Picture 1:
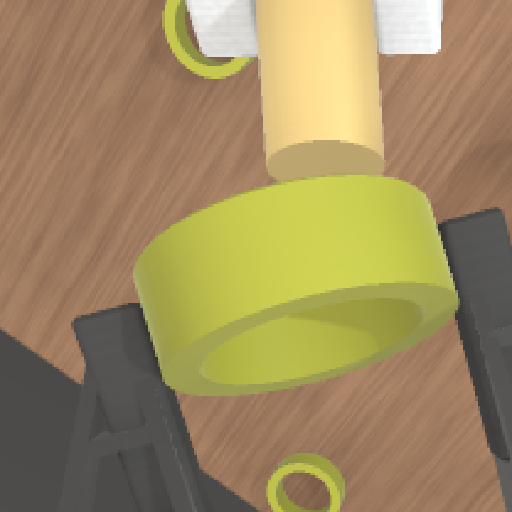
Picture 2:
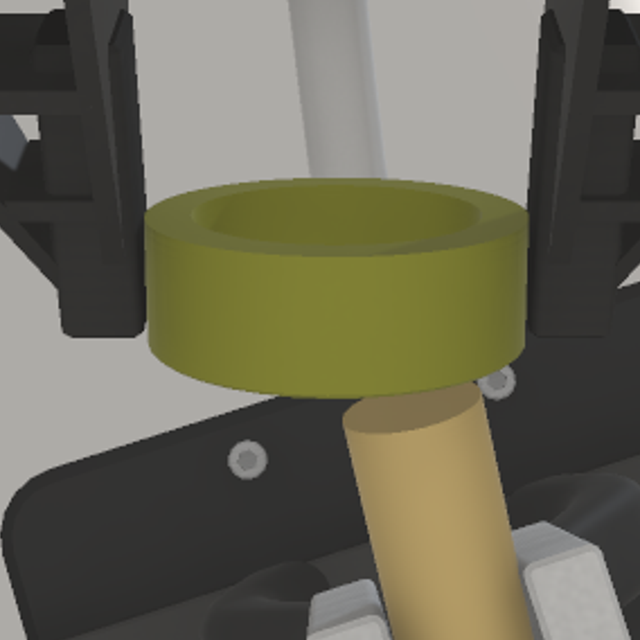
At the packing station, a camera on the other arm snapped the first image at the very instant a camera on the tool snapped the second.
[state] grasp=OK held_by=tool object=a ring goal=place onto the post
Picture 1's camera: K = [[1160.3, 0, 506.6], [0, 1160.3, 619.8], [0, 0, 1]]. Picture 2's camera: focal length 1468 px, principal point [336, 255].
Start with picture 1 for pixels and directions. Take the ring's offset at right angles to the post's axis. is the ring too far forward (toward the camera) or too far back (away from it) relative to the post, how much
too far back, 1.4 mm
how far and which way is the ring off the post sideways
4.5 mm left
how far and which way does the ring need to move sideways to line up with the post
4.5 mm right
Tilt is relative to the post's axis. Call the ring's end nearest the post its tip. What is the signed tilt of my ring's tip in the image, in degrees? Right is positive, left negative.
-13°
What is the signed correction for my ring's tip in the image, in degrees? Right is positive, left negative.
13°
